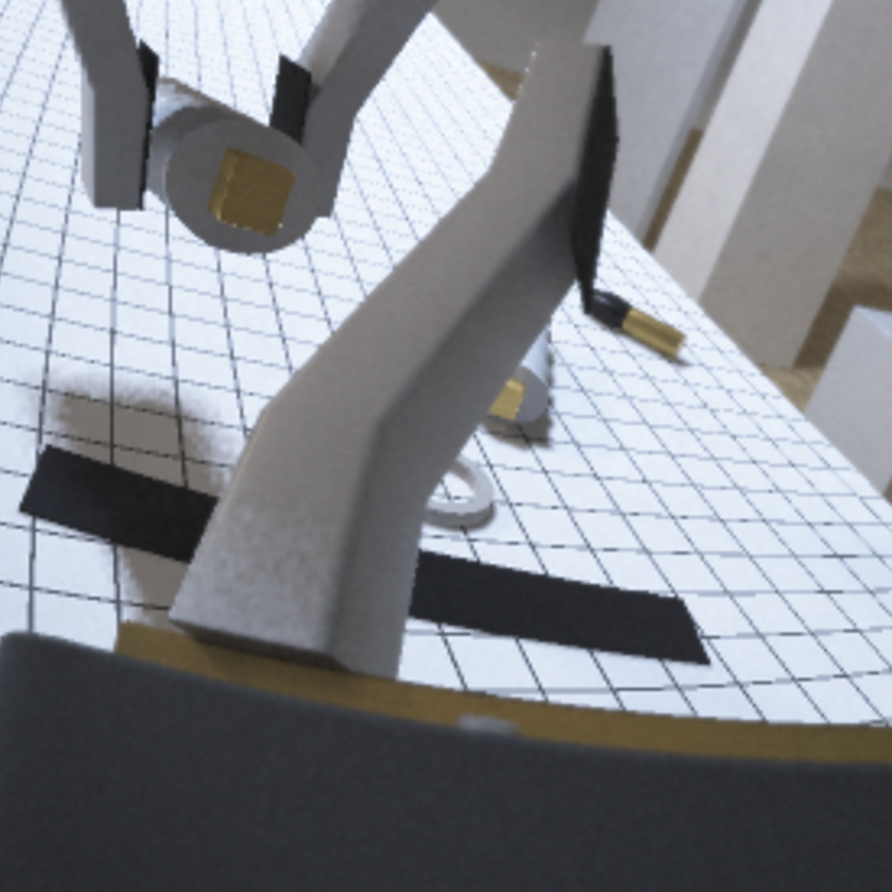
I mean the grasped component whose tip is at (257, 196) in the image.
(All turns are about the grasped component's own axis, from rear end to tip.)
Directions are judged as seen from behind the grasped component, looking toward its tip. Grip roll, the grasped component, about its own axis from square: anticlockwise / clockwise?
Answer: anticlockwise
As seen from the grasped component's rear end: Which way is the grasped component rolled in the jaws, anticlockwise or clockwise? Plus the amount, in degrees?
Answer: 14.3 deg anticlockwise
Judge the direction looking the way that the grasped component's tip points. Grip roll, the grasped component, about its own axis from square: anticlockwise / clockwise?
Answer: anticlockwise
